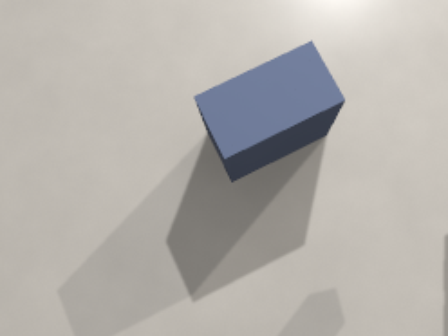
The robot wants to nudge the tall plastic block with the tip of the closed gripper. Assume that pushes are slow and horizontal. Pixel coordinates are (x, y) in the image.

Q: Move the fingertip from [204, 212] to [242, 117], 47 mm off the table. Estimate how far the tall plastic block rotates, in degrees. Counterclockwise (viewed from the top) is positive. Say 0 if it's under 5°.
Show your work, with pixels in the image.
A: In the image, it goes mostly up.
The center of mass is at [267, 118]. Projected to the push's height, it's at [268, 112].
The push's line passes left of the center of mass.
Pushing up, left of the center of mass, turns it clockwise.
Answer: -20
